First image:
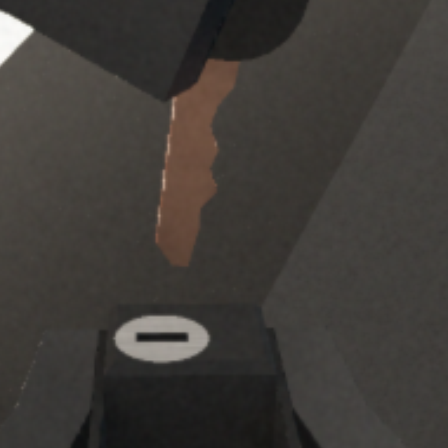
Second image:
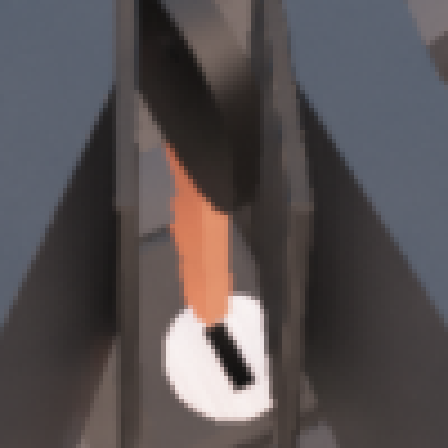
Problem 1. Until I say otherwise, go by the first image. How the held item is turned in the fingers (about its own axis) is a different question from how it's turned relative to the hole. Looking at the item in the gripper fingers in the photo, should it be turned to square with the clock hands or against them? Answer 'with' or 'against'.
with
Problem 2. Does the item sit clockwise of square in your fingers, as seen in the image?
No
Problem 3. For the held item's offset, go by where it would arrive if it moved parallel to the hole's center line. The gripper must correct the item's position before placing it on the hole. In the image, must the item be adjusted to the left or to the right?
To the left
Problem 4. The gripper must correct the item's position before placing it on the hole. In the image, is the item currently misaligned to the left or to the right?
To the right
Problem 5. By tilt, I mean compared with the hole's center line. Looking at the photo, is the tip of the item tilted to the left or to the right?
To the left.
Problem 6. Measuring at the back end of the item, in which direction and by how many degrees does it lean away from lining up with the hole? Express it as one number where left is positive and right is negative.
-7.3°
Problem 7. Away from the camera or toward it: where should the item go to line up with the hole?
Toward it
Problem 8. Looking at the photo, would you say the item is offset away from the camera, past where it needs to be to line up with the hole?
Yes
